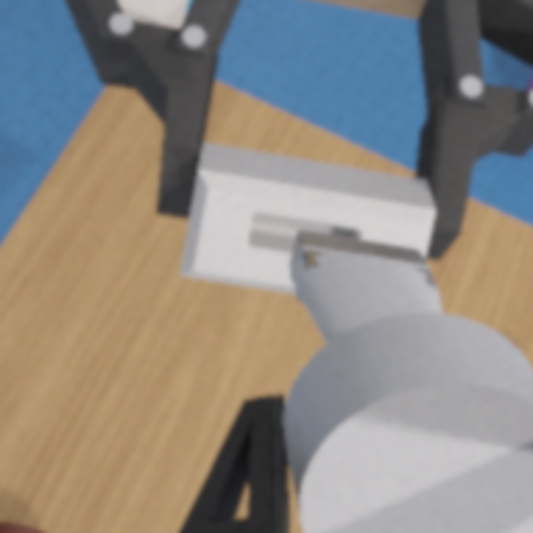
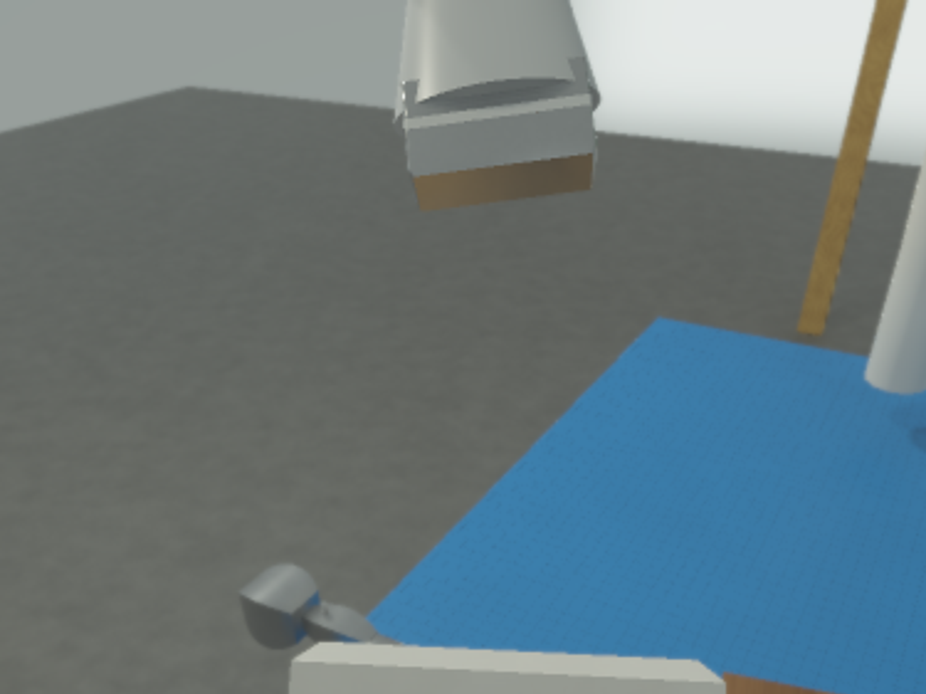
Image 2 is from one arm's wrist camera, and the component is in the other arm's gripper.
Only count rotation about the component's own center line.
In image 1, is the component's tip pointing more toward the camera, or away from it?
Away
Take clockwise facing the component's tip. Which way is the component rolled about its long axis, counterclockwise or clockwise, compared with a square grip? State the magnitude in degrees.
23 degrees counterclockwise
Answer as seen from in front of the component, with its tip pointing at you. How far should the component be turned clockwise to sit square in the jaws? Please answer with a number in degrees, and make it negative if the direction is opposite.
23
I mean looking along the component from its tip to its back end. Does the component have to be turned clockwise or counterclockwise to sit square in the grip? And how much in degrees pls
23 degrees clockwise
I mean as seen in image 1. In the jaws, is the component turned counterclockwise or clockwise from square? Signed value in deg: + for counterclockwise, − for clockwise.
-23
